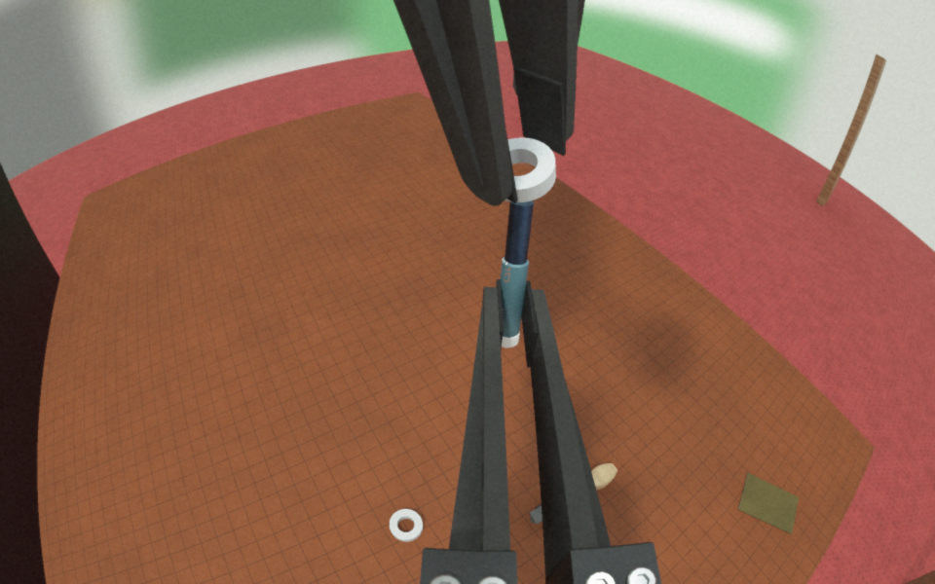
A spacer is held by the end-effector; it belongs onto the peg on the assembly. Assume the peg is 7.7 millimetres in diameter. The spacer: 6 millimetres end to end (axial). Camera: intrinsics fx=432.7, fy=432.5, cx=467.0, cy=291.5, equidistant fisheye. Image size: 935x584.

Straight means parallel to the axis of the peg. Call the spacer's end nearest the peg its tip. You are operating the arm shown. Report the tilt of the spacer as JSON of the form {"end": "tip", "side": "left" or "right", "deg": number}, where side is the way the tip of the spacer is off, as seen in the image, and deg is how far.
{"end": "tip", "side": "right", "deg": 9.2}
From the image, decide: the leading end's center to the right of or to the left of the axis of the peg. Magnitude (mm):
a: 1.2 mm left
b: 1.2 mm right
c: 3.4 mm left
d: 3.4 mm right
a
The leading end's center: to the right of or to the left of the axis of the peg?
Left
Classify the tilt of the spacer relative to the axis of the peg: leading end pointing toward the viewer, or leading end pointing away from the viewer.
Away
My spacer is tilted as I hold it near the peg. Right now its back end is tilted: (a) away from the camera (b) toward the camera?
b
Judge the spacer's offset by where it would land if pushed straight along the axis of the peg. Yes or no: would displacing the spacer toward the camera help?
No
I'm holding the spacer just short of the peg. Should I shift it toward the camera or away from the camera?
I should shift it away from the camera.
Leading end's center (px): (520, 176)
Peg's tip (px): (521, 201)
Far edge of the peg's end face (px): (522, 197)
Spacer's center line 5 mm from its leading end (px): (518, 164)
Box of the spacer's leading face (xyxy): [485, 151, 555, 203]
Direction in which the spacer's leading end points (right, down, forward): [0.19, 0.47, 0.86]
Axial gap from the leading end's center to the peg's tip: 8.9 mm
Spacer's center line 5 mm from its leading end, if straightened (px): (522, 160)
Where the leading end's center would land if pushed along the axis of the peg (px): (517, 203)
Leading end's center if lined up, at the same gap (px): (524, 174)
